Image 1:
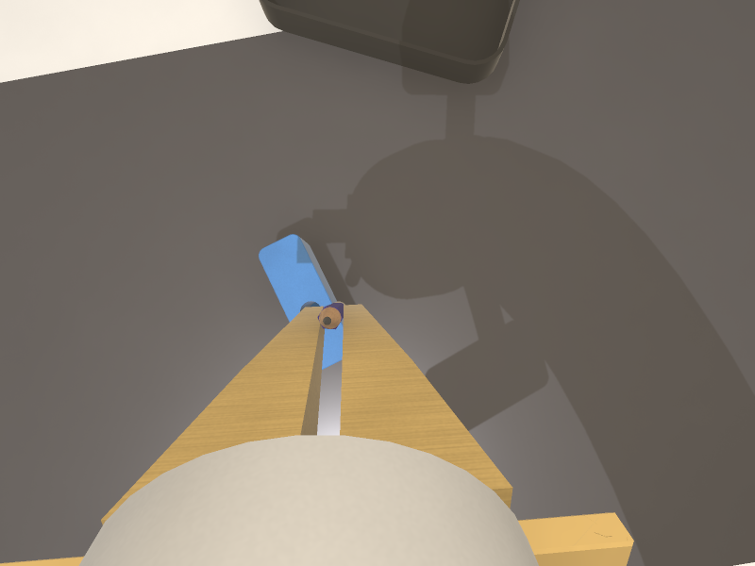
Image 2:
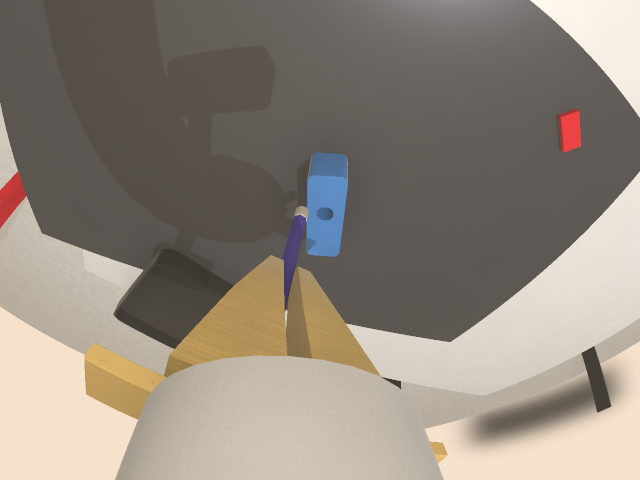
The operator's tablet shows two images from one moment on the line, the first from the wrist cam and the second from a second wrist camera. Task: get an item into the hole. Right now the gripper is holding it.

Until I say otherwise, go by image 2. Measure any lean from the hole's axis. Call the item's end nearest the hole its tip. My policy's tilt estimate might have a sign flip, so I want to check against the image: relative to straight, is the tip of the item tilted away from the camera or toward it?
The tip is tilted away from the camera.
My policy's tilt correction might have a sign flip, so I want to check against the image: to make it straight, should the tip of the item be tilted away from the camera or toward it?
The tip should be tilted toward the camera.
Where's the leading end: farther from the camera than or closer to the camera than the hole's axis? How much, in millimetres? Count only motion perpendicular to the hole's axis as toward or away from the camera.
Closer, 5 mm
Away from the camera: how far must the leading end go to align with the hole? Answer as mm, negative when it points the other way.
5
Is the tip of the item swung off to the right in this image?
Yes.
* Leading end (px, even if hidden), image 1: [338, 309]
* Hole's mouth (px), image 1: [310, 312]
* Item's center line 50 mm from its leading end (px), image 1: [334, 314]
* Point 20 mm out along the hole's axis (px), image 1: [303, 312]
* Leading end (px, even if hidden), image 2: [302, 210]
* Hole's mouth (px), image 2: [325, 214]
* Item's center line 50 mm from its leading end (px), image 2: [287, 267]
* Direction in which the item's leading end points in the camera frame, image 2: [0.12, -0.67, 0.73]
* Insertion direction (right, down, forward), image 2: [0.06, -0.73, 0.68]
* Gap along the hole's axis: 5 mm
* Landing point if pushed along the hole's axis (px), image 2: [303, 205]
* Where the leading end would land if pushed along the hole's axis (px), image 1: [339, 309]
